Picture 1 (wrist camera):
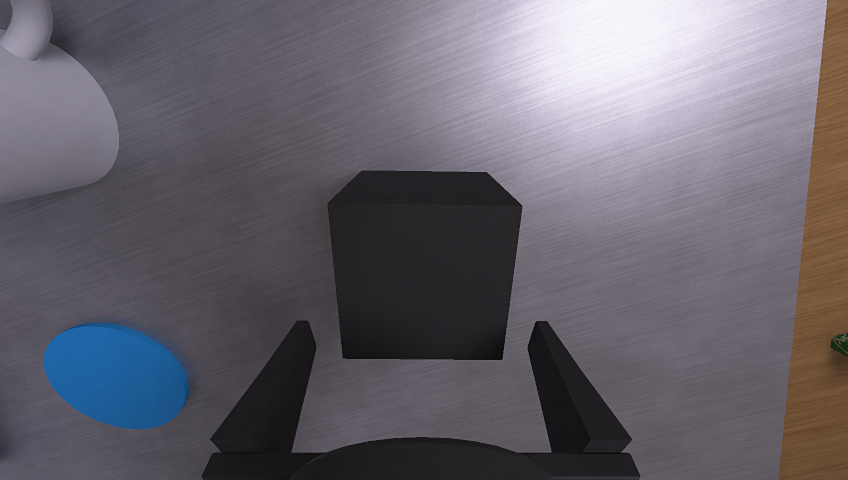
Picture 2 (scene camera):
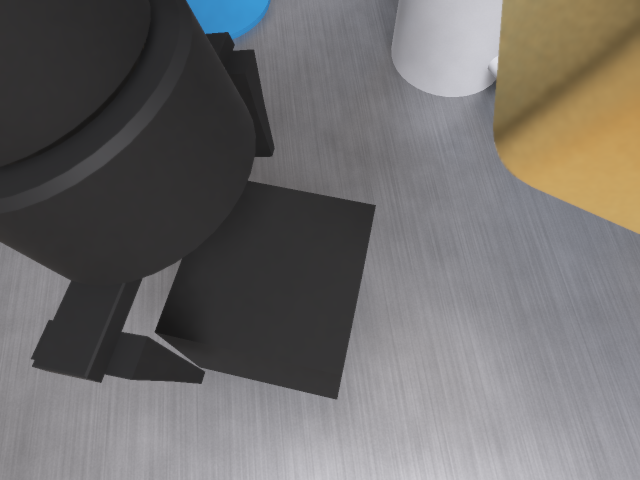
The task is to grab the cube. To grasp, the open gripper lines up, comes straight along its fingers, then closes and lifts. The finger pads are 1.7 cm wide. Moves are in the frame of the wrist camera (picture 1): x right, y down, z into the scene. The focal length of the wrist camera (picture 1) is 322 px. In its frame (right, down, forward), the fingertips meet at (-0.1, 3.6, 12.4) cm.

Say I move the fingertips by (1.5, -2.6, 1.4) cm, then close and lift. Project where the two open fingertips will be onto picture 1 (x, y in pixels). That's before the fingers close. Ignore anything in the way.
(358, 263) and (555, 263)

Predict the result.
A finger hits the cube on the way in.

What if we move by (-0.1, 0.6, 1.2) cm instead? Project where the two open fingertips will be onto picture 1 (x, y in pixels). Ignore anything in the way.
(320, 340) and (519, 340)

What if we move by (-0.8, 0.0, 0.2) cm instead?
(293, 331) and (508, 331)

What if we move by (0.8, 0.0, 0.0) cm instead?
(333, 334) and (552, 335)

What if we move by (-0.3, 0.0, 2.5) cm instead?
(324, 318) and (506, 318)
